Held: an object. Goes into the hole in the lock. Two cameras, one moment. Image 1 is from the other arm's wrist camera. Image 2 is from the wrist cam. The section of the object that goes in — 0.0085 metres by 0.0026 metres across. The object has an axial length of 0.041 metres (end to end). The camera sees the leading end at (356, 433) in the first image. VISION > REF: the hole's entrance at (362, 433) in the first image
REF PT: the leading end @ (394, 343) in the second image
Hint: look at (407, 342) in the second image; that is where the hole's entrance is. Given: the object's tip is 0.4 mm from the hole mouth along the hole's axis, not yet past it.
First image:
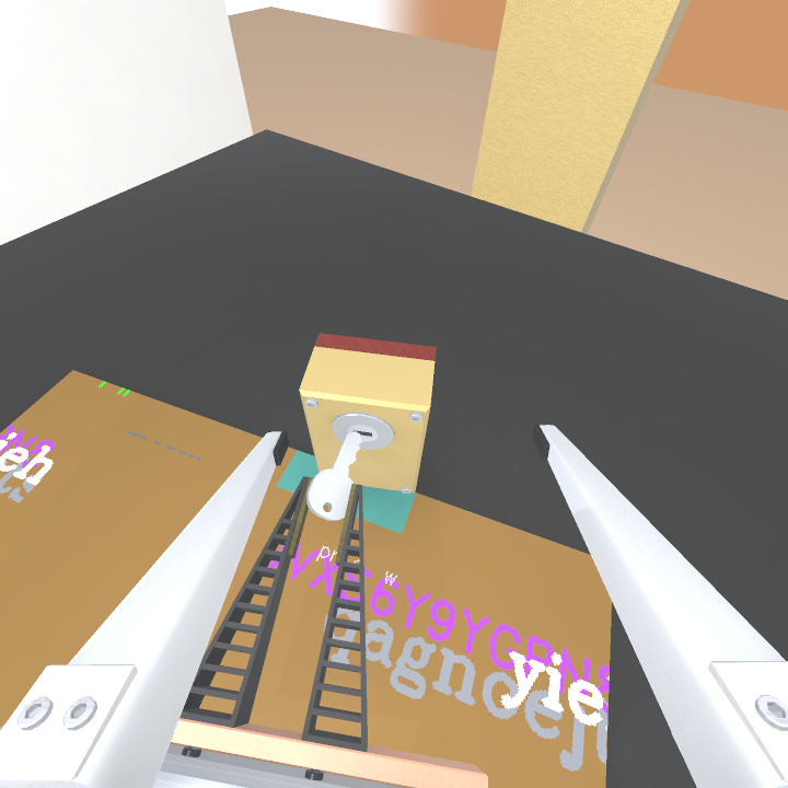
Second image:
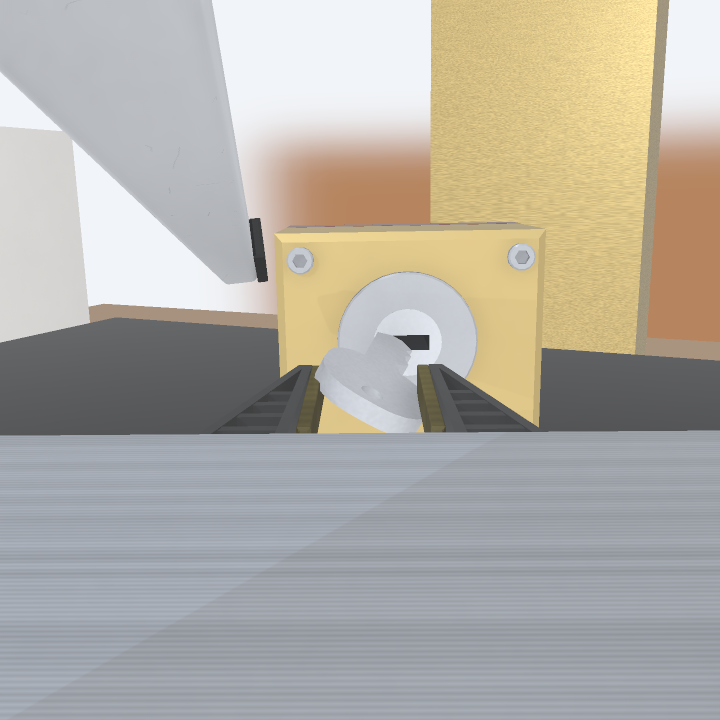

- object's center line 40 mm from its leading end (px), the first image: (323, 514)
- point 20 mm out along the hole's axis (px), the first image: (354, 471)
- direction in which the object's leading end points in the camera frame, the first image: [0.29, -0.79, 0.55]
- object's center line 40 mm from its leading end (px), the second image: (364, 407)
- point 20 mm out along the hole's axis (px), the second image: (413, 363)
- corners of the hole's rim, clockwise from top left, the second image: (386, 335), (429, 334), (429, 349), (386, 350)
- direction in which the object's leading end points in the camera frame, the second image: [0.16, -0.28, 0.95]
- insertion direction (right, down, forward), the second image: [0.01, -0.22, 0.98]
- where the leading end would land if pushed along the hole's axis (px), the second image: (394, 342)
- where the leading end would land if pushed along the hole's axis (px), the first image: (356, 432)
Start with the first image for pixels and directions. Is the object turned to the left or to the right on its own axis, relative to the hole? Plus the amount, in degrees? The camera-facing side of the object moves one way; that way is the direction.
right, 29.1°
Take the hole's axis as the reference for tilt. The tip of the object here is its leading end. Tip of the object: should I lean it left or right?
Left.
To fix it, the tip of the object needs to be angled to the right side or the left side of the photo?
It needs to be angled to the left side.
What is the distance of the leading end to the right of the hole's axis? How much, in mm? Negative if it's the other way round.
-3
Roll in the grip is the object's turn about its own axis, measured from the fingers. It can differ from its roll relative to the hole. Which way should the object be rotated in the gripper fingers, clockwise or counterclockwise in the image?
Counterclockwise
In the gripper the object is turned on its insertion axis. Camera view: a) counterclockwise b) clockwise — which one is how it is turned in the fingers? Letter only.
b
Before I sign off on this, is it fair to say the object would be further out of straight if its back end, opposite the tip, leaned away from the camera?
Yes
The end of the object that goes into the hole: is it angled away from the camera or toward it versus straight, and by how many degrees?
Toward the camera, 4.9°
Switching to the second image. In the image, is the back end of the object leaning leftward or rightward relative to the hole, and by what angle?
Leftward, 9.1°
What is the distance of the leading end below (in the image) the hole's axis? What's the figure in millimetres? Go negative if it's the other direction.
0
